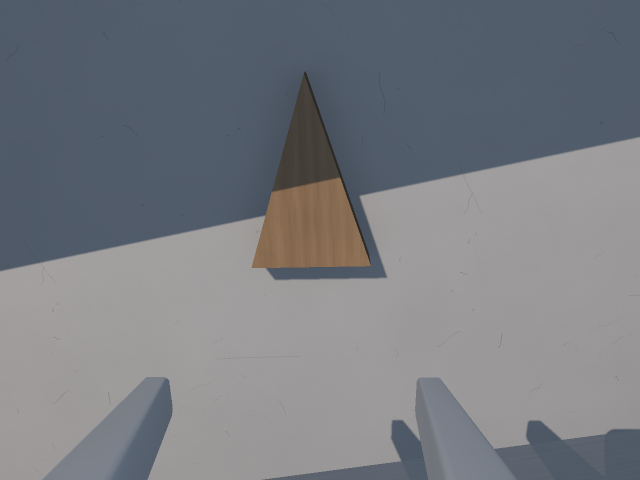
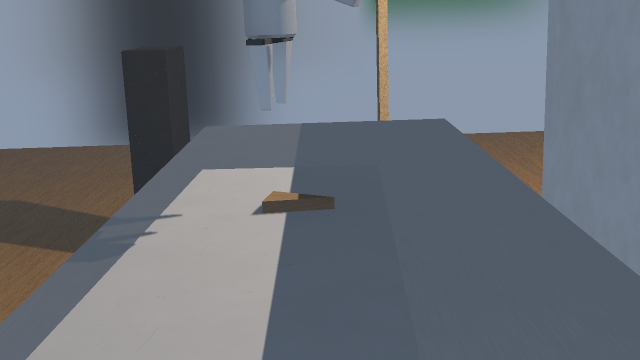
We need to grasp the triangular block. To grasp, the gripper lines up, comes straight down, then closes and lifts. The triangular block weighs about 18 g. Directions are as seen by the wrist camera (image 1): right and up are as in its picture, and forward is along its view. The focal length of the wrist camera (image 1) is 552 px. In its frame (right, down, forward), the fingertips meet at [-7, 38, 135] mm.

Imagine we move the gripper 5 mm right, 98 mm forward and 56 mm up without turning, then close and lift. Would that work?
Yes
